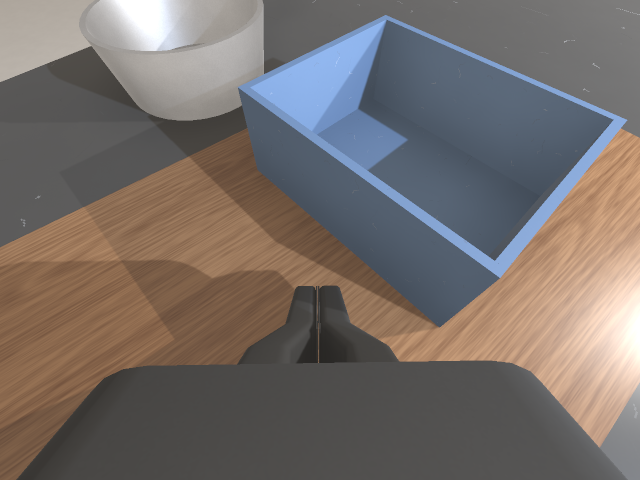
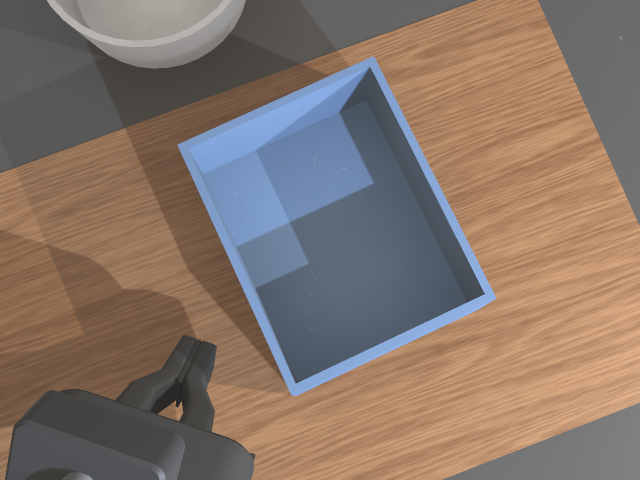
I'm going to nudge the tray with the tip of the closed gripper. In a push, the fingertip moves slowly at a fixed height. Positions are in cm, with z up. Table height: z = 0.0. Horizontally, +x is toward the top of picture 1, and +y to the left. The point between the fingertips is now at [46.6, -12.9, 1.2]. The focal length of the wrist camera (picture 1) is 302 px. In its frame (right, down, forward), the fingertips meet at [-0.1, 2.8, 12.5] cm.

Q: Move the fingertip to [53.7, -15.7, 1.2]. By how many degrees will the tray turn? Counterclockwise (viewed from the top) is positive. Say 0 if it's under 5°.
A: -7

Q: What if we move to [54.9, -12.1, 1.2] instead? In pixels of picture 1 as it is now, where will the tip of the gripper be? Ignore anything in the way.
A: [302, 164]

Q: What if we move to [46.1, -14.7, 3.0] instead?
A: [366, 303]
